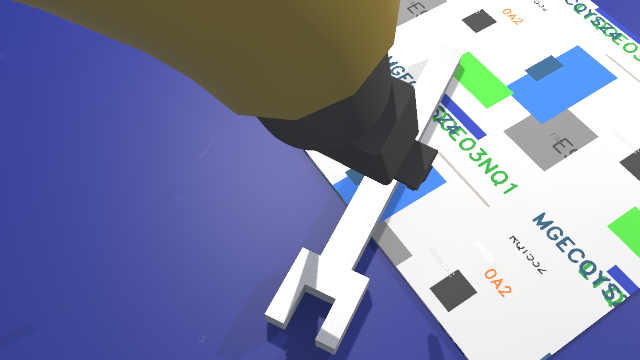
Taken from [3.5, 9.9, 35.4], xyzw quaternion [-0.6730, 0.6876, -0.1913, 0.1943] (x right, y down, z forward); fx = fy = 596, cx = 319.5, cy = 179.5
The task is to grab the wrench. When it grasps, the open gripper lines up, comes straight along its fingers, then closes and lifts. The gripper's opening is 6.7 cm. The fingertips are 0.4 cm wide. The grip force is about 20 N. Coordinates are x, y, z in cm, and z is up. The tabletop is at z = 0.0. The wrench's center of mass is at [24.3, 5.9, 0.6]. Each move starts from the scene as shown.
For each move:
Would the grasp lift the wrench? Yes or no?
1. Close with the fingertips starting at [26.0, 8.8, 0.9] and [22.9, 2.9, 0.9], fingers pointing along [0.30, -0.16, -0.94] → Yes
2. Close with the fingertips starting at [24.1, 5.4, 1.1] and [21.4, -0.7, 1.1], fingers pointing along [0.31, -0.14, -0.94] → No
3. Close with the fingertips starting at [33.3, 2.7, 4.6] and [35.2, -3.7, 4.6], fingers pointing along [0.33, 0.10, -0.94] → No
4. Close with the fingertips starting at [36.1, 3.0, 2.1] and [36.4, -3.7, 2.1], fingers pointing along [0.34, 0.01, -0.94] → No
